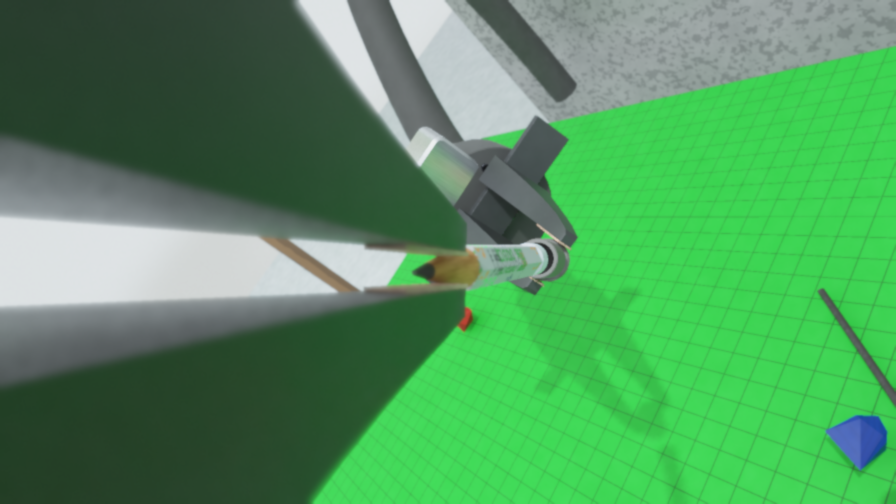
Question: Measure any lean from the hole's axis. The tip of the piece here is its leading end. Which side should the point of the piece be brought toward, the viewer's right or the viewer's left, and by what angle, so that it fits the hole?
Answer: The viewer's left, 2°

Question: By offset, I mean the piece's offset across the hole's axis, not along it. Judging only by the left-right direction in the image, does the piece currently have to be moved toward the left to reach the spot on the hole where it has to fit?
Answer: Yes

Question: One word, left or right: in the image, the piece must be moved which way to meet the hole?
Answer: left

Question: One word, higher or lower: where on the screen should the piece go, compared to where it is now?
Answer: higher

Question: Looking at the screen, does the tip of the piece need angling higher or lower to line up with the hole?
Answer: Lower

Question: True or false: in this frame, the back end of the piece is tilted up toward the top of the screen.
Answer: False
